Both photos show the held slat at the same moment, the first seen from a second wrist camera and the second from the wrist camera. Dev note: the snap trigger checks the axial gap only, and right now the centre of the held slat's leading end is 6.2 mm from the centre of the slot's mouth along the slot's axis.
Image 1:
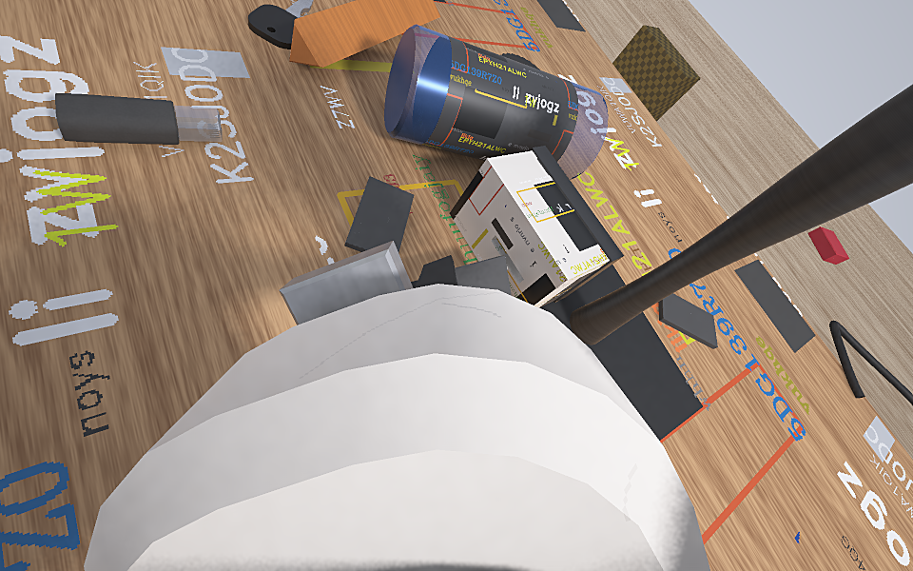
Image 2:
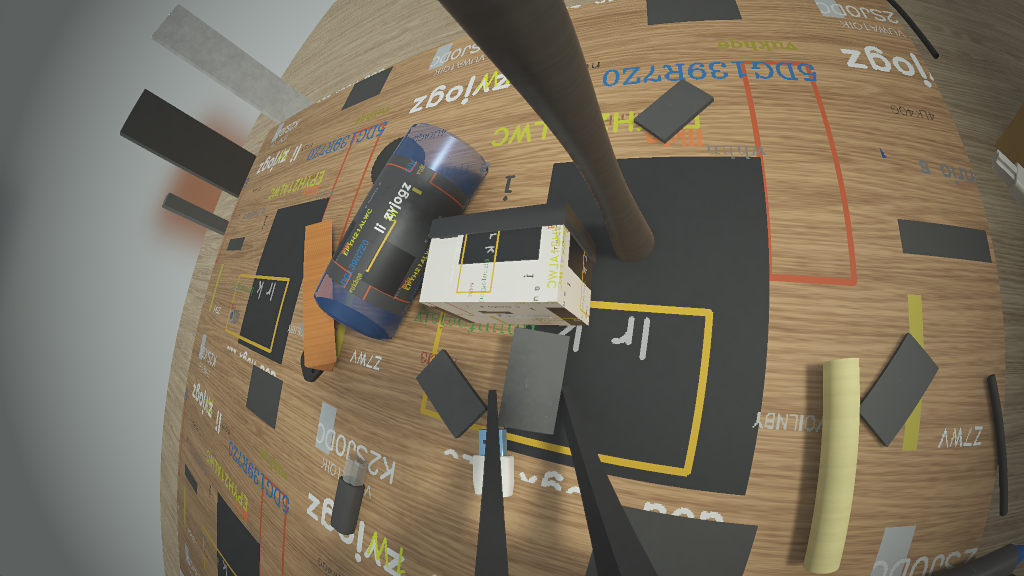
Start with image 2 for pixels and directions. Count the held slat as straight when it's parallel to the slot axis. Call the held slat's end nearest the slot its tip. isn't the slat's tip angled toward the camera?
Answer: yes

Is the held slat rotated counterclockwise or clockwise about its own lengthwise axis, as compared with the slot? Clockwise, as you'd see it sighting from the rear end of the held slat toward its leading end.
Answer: Clockwise

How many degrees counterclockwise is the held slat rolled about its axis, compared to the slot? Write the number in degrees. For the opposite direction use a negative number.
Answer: -30

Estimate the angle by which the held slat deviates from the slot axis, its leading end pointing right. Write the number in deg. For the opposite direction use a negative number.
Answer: 3

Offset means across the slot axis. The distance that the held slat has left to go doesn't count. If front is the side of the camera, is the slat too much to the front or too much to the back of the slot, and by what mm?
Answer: Too much to the front, 3.2 mm.

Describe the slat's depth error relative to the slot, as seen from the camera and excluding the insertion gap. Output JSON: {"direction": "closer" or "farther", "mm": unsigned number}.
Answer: {"direction": "closer", "mm": 3.2}
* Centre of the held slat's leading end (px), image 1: (507, 281)
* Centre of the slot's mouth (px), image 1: (506, 259)
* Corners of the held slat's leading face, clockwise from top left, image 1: (500, 255), (505, 255), (513, 306), (508, 306)
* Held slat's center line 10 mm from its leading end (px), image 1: (489, 286)
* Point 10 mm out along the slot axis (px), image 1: (490, 265)
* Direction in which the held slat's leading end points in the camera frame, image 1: [0.81, -0.23, 0.54]
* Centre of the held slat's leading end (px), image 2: (542, 331)
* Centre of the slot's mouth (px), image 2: (523, 316)
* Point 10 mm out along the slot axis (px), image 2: (520, 340)
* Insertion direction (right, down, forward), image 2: [0.12, -0.96, 0.27]
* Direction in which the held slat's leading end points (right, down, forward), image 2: [0.18, -0.96, 0.22]
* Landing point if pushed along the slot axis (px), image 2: (543, 316)
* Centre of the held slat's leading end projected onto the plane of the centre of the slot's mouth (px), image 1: (516, 277)

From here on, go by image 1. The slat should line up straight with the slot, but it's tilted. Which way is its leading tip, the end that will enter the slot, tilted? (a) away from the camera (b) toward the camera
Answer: b

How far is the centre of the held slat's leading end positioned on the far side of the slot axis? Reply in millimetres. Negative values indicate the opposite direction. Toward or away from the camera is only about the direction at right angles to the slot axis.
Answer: -1.7

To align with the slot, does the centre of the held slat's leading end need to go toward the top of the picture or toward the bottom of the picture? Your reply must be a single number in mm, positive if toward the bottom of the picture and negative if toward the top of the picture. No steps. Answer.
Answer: -8.8

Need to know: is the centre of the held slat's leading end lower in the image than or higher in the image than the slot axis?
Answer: Lower
